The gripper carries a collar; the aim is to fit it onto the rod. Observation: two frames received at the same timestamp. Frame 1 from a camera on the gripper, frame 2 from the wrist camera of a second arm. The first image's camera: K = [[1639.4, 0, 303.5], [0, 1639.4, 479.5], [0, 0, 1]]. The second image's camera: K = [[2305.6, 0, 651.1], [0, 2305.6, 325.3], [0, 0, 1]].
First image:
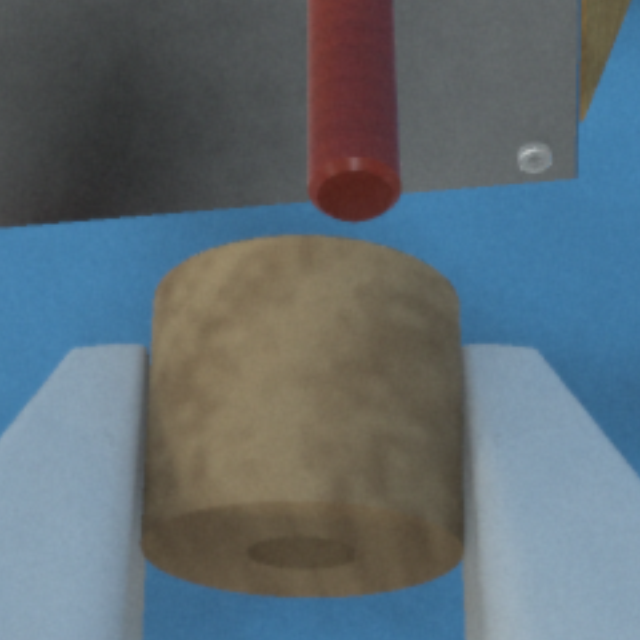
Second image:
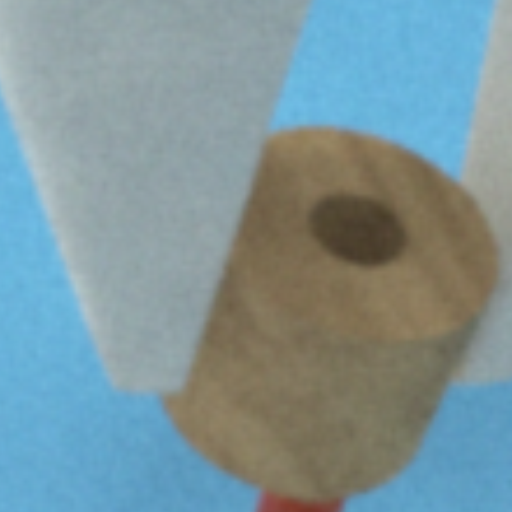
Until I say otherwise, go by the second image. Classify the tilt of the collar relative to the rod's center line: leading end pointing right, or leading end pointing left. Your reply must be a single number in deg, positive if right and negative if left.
-5
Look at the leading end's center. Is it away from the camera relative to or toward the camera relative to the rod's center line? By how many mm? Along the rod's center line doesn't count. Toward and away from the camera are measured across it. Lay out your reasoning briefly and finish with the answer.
The second image: leading end at (293, 392), rod at (306, 482)
The first image: leading end at (306, 305), rod at (355, 196)
Let g be the gap along the axis, d the offset away from the second image's camera, and s the offset to the right in the second image
s ≈ -2.9 mm
In the second image it looks 6.5 mm out along the axis: 0.8 g + 0.6 d + 0.01 s = 6.5
In the first image it looks 7.5 mm out along the axis: 0.74 g - 0.59 d + 0.34 s = 7.5
Solving: g = 9.8 mm, d = -2.1 mm
Answer: 2.1 mm toward
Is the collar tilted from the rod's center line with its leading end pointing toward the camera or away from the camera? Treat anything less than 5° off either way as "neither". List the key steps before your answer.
Leading end at (293, 392)
10 mm back along its center line: (327, 306)
If it were straight, that would be at (320, 287)
The difference has a component of 14.5 px toward the camera
At about 7.08 px/mm, that's 14.5 / 7.08 = 2.0 mm
Its rear end leans asin(2.0 / 10) = 12° that way, so its leading end points away from the camera
Answer: Away
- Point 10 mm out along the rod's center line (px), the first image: (357, 302)
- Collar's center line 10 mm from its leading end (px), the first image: (304, 437)
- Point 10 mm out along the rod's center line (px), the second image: (333, 384)
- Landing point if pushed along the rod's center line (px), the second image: (267, 489)
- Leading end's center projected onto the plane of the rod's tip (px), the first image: (306, 202)
